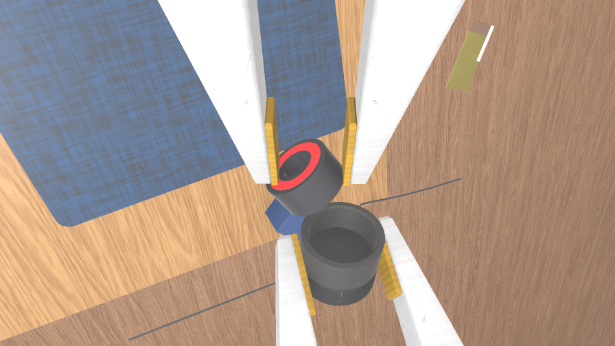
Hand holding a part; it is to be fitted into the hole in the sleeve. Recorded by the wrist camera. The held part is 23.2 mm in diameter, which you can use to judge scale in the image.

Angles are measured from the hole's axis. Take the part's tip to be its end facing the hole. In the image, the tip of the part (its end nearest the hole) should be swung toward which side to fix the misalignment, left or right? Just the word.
left
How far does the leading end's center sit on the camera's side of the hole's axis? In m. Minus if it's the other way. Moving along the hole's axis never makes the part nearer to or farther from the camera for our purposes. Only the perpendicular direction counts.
-0.0055
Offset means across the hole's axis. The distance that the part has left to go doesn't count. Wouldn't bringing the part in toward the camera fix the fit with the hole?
Yes
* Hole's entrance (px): (342, 232)
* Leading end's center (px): (314, 187)
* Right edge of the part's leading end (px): (344, 176)
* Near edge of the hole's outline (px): (340, 261)
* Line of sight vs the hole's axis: 40°
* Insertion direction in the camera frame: [-0.05, 0.73, 0.68]
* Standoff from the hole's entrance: 0.0146 m
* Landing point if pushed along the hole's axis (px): (311, 216)
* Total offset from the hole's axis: 0.0127 m
